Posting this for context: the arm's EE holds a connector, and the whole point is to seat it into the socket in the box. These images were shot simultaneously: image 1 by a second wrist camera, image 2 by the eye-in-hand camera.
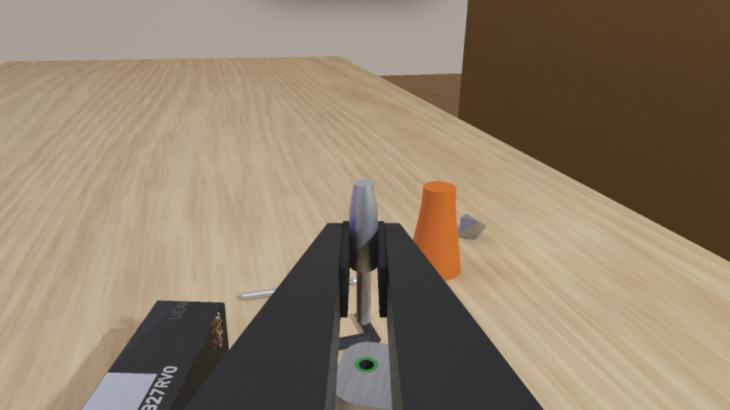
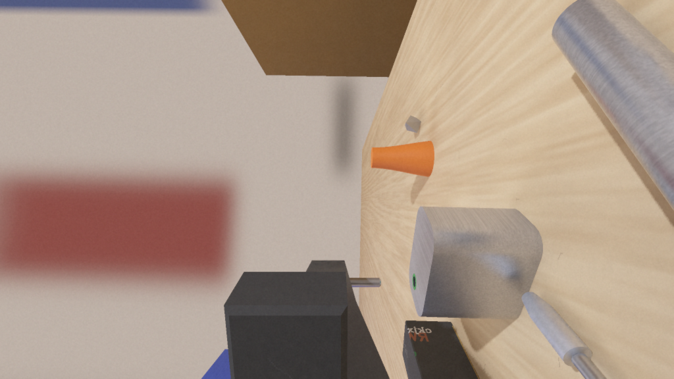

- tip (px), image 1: (363, 321)
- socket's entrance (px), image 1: (366, 364)
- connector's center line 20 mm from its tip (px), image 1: (363, 258)
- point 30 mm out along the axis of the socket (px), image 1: (368, 273)
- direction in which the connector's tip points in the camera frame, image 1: [0.00, 0.91, 0.41]
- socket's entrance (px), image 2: (414, 281)
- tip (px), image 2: (380, 282)
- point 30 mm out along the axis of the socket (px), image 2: (344, 279)
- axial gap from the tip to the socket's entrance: 14.3 mm
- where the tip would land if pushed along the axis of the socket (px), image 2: (413, 283)
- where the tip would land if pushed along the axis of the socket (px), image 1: (362, 363)
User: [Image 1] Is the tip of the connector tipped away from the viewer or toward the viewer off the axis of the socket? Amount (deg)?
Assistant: 1° away
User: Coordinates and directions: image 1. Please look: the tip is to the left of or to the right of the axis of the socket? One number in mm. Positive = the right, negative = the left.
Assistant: -1.1
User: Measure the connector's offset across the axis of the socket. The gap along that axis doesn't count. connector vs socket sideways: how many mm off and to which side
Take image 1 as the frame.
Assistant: 1.1 mm, left
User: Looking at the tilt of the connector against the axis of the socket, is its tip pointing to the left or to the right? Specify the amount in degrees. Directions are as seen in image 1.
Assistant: 1° right
